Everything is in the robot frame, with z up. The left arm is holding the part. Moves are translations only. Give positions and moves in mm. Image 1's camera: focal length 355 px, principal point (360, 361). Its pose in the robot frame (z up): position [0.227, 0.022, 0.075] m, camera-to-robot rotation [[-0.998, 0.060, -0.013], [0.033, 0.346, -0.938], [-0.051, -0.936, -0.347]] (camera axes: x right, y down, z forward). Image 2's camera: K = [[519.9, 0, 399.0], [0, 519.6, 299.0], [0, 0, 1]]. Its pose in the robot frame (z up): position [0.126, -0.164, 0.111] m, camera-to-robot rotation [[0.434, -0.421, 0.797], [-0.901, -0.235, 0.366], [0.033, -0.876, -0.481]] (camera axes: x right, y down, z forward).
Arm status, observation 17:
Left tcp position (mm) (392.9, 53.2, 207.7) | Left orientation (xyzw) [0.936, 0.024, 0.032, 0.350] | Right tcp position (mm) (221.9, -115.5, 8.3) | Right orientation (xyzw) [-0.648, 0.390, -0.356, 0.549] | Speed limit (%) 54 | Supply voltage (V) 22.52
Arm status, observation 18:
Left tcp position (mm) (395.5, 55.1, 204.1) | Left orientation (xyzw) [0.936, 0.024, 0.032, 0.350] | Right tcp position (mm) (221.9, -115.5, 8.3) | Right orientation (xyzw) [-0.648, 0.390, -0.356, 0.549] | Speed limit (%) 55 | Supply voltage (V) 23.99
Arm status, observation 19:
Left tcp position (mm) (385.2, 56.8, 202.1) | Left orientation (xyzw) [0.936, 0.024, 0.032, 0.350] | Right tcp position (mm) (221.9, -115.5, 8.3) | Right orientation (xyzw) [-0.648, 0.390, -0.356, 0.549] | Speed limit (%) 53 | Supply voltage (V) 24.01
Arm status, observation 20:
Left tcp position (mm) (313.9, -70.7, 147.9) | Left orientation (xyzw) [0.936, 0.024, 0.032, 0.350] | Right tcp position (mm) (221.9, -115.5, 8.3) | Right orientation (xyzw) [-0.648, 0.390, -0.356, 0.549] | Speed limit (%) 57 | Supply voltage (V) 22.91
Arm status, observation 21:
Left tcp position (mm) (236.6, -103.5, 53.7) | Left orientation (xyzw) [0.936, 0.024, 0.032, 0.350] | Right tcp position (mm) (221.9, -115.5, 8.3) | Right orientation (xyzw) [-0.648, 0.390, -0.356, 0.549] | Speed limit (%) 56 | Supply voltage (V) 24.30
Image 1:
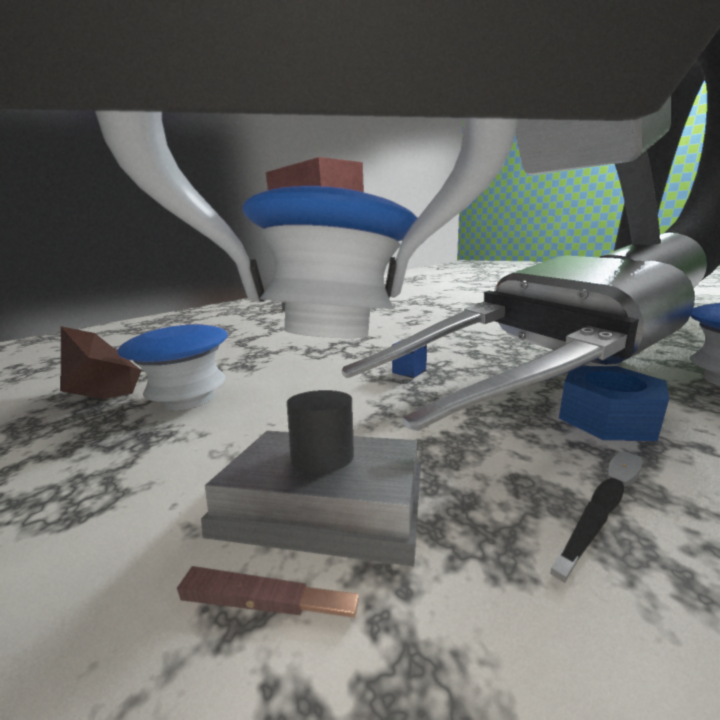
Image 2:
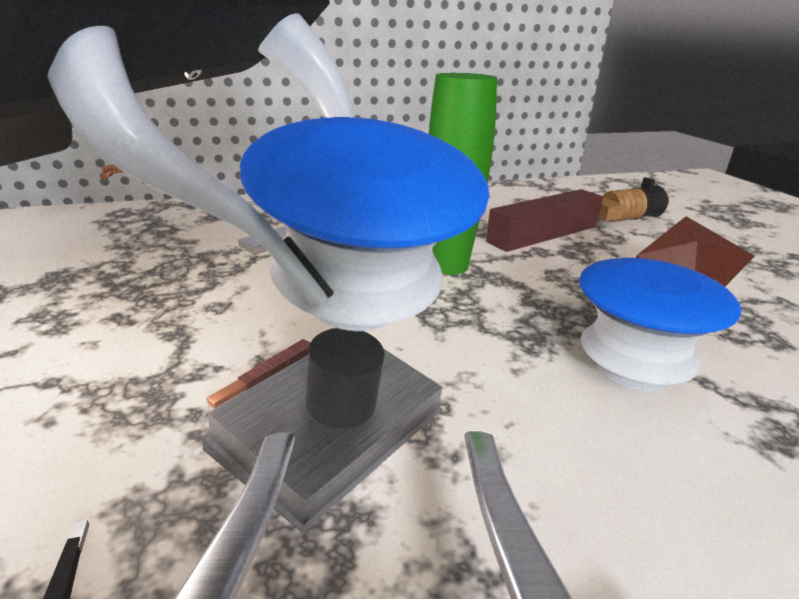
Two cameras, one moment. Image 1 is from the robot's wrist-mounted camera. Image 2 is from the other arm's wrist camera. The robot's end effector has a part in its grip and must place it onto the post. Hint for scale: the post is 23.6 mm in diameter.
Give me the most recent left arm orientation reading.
[0.936, 0.024, 0.032, 0.350]

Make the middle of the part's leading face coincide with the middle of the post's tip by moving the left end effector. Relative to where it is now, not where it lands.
(4.2, 5.3, -23.0)

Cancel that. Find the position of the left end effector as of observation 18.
(395.5, 55.1, 204.1)
